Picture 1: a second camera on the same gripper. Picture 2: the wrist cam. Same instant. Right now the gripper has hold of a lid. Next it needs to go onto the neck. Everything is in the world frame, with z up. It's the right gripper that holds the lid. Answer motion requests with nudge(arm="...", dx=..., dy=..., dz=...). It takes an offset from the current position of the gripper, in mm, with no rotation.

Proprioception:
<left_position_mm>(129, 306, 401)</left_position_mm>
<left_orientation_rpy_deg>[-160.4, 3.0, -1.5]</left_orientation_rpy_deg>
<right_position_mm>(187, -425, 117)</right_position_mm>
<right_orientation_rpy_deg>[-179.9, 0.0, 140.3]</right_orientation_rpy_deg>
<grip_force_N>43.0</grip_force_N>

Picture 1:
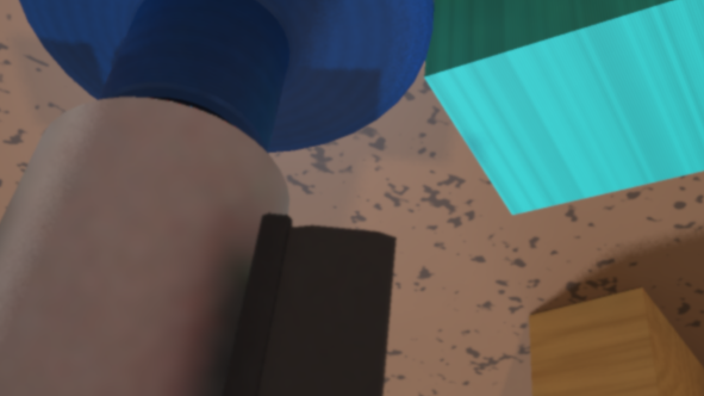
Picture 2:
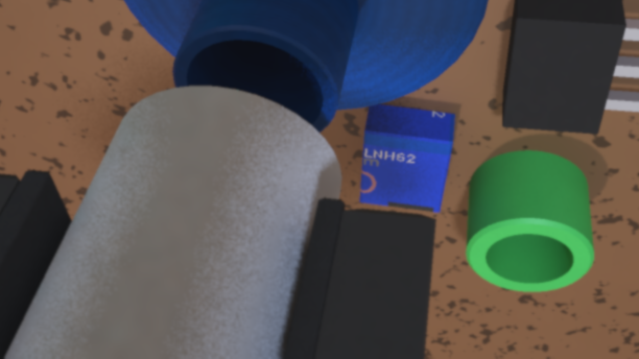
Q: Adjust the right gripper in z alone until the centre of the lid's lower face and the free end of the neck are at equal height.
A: nudge(arm="right", dx=0, dy=0, dz=-7)

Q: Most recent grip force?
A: 43.0 N

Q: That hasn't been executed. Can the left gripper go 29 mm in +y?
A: nudge(arm="left", dx=0, dy=29, dz=0)
